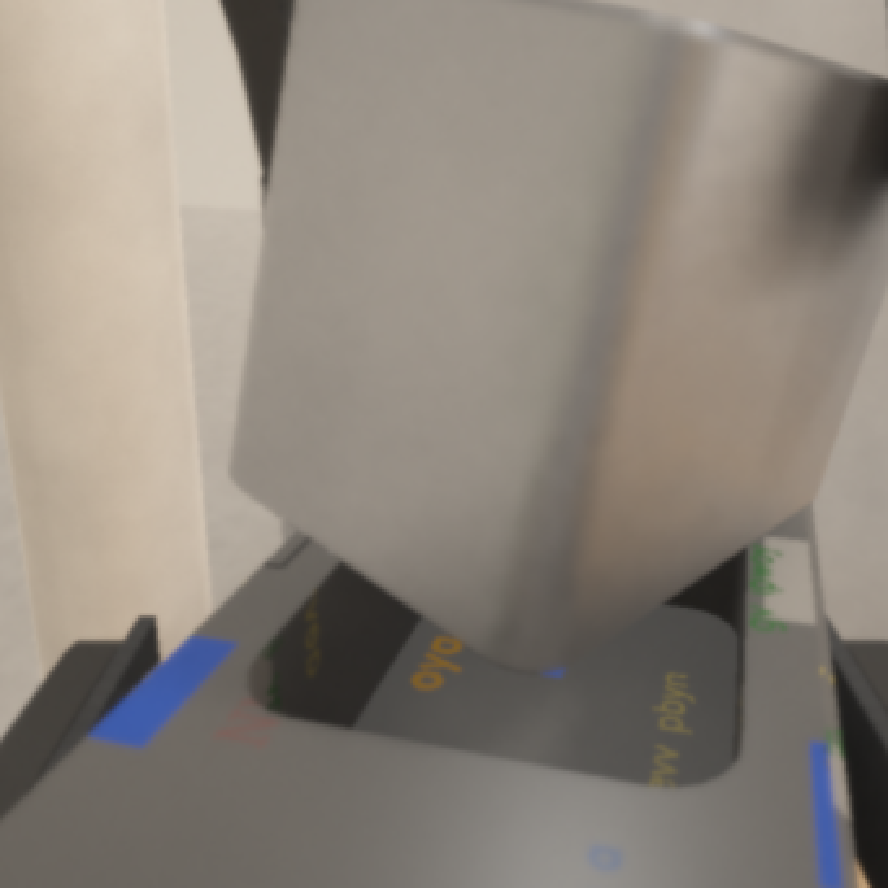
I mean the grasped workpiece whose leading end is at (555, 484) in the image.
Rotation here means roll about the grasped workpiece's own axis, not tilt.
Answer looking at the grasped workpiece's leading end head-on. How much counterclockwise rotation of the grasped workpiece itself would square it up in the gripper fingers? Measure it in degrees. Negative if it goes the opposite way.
-23

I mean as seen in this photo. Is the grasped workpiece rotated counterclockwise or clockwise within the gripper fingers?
clockwise

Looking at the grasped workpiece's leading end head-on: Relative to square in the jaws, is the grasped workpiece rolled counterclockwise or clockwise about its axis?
counterclockwise

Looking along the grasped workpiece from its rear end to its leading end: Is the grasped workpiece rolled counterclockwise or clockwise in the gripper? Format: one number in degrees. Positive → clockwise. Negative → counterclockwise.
23
